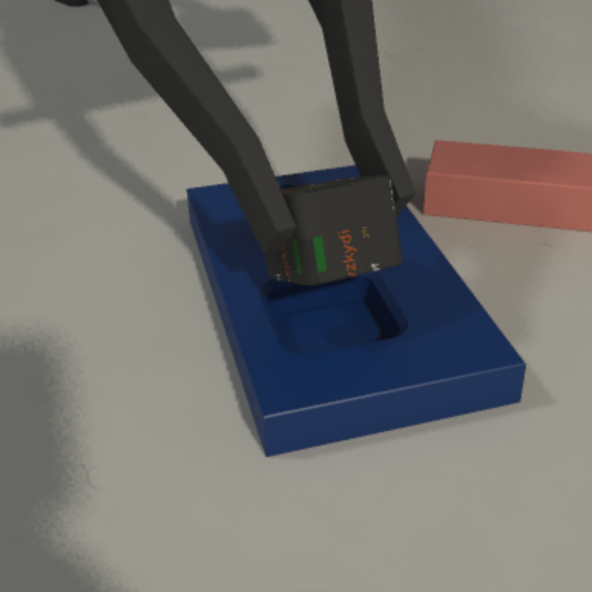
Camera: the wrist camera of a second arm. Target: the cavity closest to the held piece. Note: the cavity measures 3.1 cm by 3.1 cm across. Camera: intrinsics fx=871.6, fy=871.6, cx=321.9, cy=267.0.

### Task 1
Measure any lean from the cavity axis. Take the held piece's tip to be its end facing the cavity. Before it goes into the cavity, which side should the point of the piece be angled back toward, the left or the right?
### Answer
It should be angled back toward the left.

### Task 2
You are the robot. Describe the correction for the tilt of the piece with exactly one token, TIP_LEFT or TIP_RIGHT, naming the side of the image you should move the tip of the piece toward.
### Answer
TIP_LEFT

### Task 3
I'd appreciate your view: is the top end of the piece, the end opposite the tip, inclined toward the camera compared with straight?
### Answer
No

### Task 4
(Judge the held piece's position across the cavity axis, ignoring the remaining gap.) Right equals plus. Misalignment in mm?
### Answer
0.8 mm

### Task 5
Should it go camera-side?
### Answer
No.
